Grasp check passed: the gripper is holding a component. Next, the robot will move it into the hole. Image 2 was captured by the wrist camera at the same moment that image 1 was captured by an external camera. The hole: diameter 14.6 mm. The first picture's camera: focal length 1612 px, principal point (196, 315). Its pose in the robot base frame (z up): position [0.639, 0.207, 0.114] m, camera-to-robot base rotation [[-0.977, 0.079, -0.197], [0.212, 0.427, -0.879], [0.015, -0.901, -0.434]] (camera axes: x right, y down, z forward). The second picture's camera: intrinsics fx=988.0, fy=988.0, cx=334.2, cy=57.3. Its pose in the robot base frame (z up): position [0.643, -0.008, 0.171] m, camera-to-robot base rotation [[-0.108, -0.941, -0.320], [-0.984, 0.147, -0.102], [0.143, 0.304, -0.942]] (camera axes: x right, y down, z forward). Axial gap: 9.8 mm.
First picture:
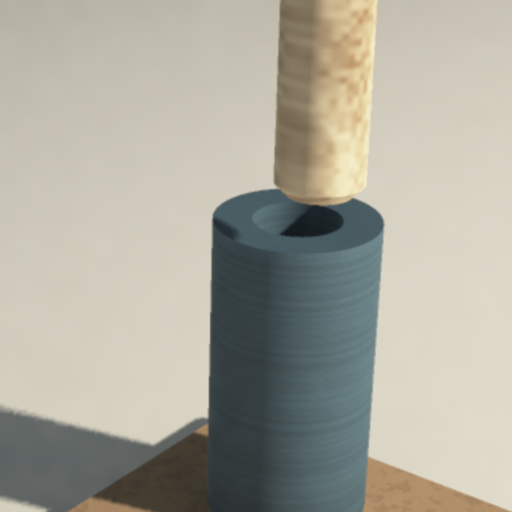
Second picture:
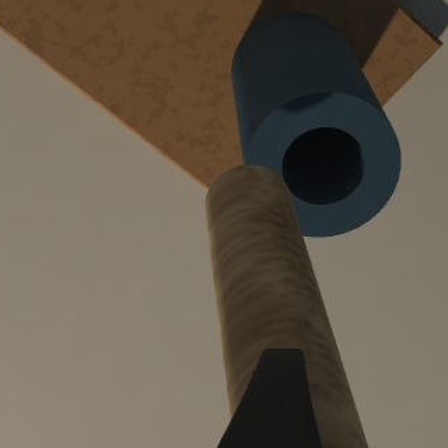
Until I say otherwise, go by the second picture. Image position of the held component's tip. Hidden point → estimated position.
(246, 199)
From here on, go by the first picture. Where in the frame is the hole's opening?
(298, 219)
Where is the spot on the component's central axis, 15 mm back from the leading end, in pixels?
(323, 95)
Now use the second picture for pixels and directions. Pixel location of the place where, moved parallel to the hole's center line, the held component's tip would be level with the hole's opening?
(243, 173)
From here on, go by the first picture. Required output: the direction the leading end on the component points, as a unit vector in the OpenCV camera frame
[-0.02, 0.92, 0.40]
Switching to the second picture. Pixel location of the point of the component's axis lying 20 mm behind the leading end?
(260, 260)
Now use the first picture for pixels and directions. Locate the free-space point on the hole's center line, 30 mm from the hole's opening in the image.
(306, 34)
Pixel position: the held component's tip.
(319, 193)
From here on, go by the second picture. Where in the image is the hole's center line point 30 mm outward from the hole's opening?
(351, 251)
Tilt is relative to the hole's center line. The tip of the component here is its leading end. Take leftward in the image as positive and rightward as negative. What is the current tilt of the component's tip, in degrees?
1.9°
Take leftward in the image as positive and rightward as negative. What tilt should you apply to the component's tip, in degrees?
-1.9°
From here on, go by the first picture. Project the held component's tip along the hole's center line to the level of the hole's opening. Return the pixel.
(316, 254)
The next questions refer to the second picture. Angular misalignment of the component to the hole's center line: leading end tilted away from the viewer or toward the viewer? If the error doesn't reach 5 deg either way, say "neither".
neither
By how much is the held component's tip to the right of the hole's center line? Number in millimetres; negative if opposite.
-13.7
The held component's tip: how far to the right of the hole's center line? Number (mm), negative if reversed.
-13.7
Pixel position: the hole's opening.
(323, 166)
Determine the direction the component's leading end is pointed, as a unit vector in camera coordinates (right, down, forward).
[-0.18, -0.31, 0.94]
